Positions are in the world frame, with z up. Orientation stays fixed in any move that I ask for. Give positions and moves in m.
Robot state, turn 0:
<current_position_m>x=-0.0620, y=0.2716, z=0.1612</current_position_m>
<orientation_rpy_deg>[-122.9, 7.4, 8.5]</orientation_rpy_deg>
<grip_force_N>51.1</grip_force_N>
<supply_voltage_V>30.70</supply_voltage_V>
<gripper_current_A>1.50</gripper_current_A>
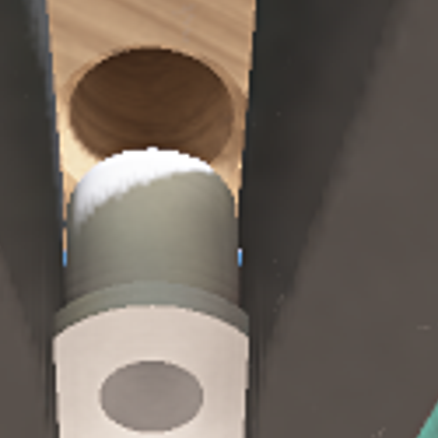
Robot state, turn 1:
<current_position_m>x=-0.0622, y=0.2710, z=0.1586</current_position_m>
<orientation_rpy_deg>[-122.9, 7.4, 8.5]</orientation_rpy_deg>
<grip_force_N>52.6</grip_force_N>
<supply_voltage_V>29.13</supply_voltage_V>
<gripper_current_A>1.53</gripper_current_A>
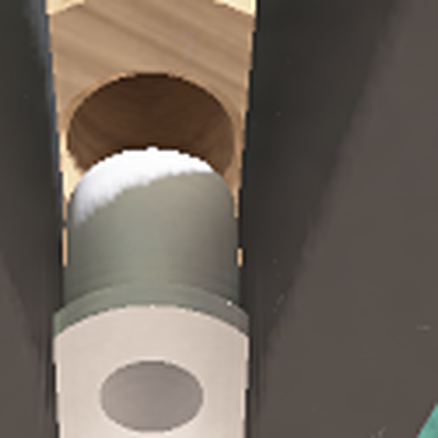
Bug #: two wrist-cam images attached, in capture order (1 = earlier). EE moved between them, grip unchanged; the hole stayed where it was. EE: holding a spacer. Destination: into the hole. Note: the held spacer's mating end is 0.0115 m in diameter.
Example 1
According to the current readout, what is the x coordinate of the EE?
-0.0622 m

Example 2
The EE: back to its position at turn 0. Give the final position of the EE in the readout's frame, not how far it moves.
x=-0.0620, y=0.2716, z=0.1612

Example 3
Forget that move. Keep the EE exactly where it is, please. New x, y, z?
x=-0.0622, y=0.2710, z=0.1586

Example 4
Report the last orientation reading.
[-122.9, 7.4, 8.5]
